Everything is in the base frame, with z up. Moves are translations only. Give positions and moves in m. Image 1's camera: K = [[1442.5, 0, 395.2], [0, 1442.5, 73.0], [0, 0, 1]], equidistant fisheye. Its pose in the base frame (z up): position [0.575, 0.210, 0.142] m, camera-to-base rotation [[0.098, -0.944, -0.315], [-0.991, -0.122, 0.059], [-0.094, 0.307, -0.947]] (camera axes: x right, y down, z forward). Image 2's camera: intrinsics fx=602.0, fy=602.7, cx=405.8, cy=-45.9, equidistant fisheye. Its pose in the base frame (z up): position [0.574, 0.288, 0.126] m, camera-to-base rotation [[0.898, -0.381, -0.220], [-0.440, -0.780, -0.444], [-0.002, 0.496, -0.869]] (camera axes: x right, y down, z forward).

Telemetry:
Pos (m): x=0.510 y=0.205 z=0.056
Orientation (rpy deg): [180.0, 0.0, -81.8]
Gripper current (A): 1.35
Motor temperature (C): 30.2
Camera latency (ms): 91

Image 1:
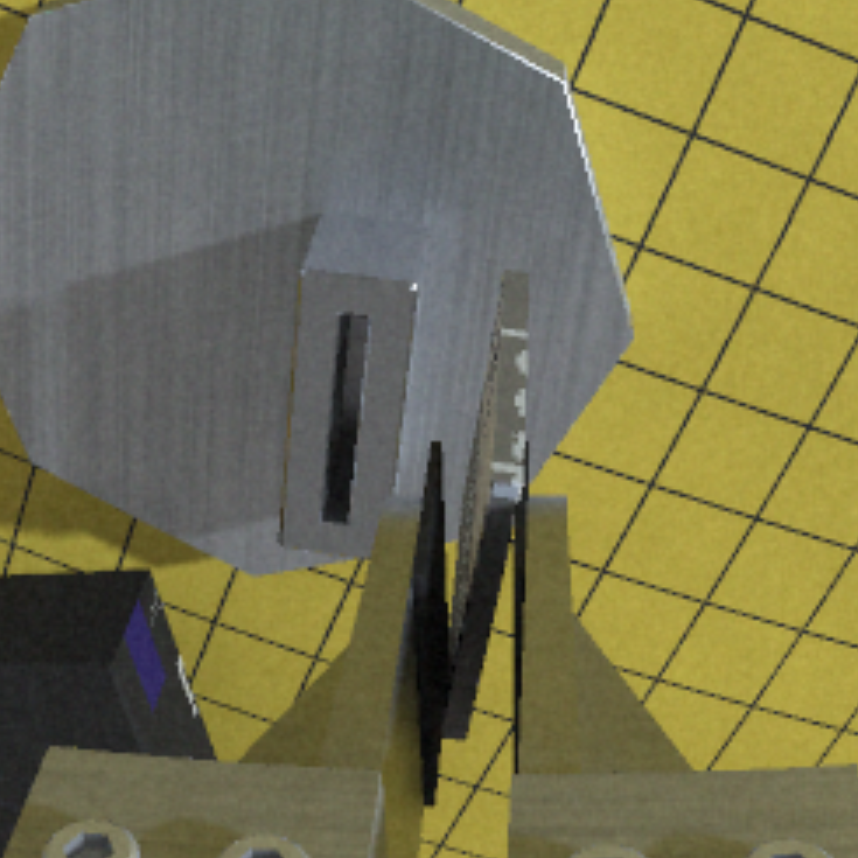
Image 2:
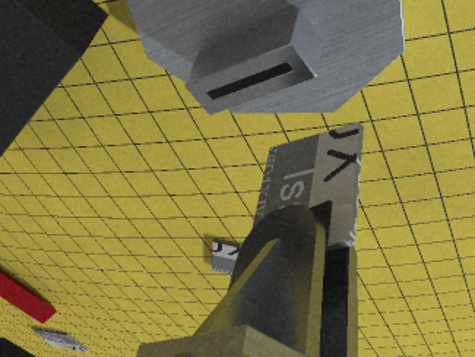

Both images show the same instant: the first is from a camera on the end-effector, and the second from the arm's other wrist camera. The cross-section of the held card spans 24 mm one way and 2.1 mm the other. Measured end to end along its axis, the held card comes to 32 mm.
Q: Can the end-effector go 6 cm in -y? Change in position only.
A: x=0.000 y=-0.060 z=0.000
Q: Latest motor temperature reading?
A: 30.2 C
